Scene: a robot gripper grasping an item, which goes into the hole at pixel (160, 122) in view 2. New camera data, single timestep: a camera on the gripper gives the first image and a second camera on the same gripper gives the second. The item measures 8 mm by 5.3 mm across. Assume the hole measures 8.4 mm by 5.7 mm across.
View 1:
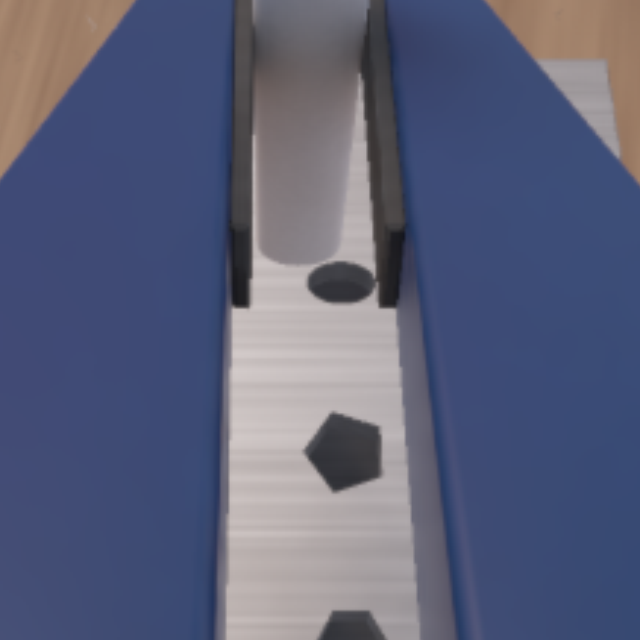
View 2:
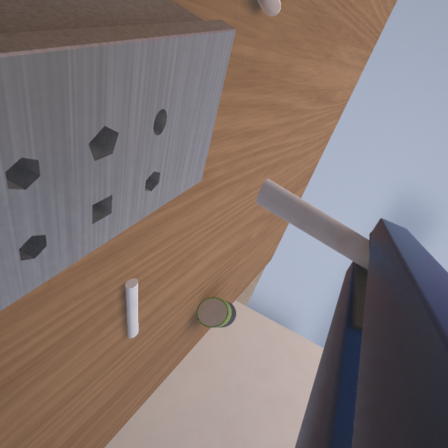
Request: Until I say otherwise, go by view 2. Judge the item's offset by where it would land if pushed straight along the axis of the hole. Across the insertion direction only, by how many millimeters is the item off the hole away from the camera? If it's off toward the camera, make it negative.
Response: -14 mm
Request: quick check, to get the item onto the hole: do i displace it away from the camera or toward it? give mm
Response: away from the camera, 14 mm
